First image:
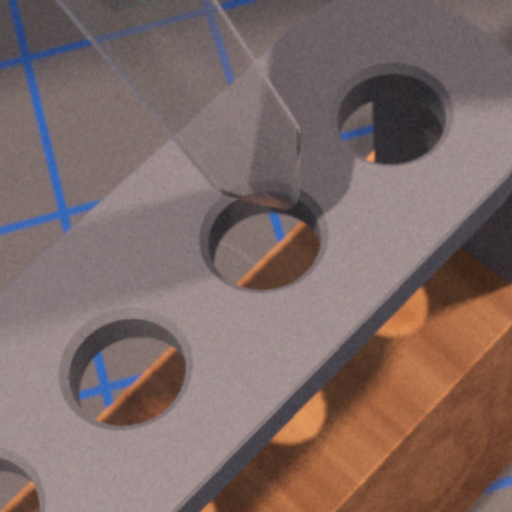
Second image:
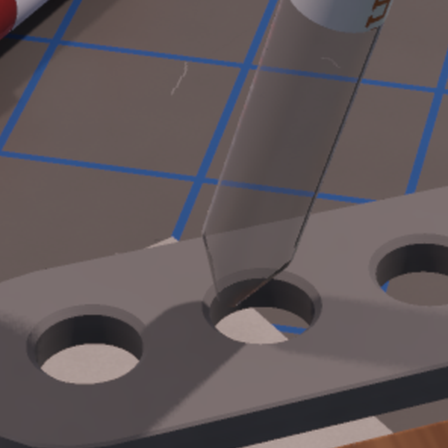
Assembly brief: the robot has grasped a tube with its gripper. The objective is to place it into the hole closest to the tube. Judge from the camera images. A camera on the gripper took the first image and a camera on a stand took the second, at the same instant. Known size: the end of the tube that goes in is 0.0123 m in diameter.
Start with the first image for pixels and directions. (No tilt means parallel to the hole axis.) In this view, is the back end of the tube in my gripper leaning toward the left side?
Yes
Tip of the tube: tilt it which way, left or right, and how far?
16° to the left
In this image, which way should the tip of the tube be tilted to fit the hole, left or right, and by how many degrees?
Left, 16 degrees
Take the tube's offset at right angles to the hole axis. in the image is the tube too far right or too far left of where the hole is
too far right
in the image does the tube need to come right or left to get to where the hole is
left
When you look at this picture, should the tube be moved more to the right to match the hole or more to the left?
left
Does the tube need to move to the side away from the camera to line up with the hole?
No
